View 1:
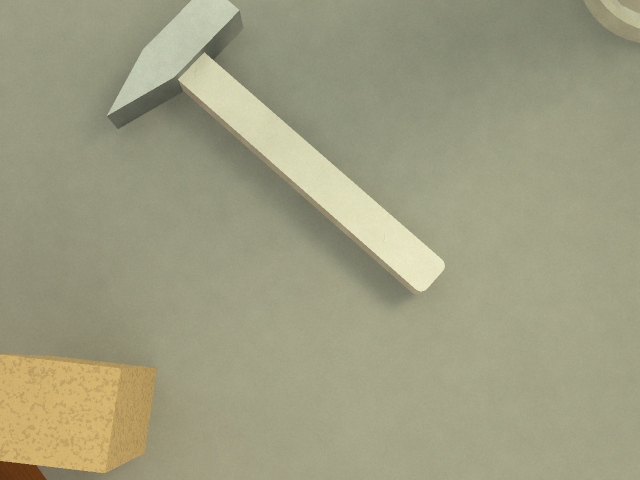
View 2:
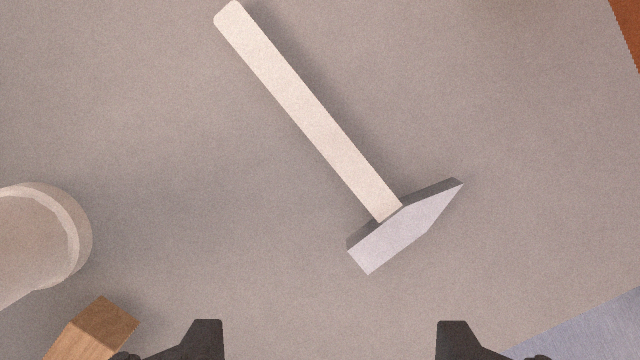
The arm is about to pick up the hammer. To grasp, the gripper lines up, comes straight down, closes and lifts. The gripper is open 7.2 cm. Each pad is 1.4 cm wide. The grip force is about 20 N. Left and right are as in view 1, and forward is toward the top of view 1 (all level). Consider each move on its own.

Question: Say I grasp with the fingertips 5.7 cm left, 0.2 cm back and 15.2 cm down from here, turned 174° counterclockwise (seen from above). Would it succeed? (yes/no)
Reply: no

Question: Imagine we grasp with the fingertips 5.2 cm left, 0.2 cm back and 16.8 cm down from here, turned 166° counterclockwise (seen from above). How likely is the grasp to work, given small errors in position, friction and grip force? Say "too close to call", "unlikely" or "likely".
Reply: likely
